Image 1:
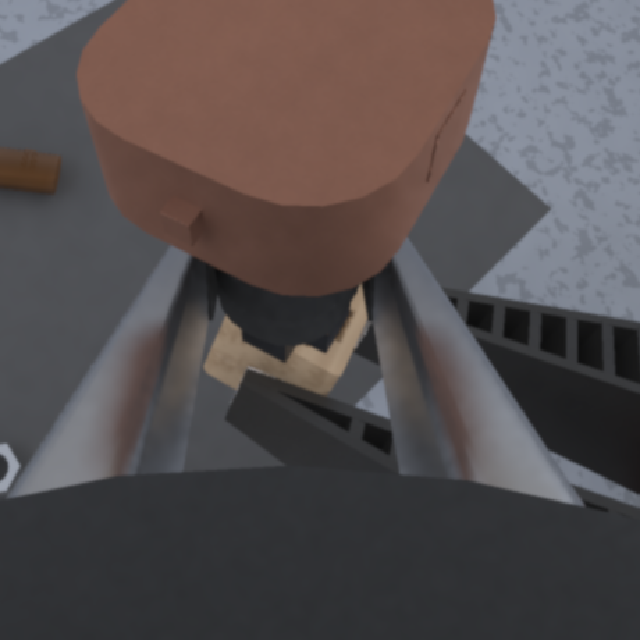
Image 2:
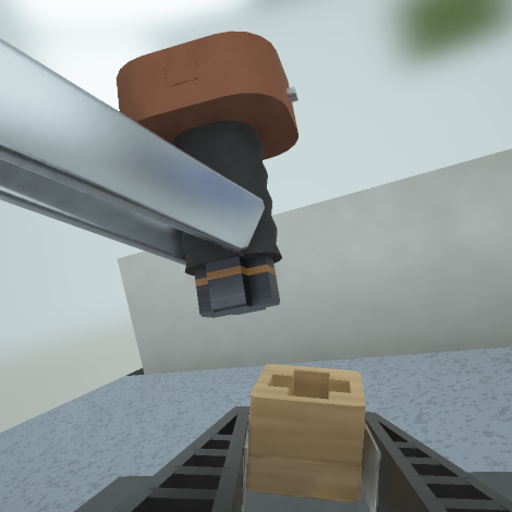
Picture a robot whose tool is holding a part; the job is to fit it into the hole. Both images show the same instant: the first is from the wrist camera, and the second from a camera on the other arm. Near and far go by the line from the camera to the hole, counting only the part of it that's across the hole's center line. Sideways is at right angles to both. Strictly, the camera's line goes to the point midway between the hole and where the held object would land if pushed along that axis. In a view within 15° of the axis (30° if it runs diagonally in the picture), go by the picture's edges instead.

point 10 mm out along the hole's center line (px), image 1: (320, 276)
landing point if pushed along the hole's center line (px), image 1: (264, 361)
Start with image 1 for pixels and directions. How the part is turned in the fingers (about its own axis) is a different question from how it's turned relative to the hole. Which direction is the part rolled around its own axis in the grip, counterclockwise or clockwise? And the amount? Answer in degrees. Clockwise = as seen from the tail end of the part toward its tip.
clockwise, 30°
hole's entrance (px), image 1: (305, 302)
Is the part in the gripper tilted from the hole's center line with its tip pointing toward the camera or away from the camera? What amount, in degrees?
away, 15°
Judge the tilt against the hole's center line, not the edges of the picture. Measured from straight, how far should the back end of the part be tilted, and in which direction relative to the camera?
15°, away from the camera
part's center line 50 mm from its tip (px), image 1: (290, 146)
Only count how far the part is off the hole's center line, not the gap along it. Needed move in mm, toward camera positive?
-20.6 mm
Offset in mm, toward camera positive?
20.6 mm
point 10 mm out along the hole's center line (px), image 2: (312, 346)
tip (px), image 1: (290, 312)
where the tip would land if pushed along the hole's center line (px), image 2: (237, 374)
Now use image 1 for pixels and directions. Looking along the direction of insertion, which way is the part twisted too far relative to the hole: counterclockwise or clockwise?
clockwise
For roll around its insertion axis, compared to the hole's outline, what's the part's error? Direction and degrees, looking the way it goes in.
Clockwise 5°
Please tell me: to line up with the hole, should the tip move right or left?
right
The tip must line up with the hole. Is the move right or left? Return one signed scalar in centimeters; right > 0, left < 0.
+0.18
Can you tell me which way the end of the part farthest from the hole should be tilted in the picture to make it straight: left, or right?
Right
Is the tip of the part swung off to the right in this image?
Yes.
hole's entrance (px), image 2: (310, 382)
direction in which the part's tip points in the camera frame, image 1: [0.04, 0.59, 0.81]
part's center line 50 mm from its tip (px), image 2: (217, 149)
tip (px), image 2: (241, 310)
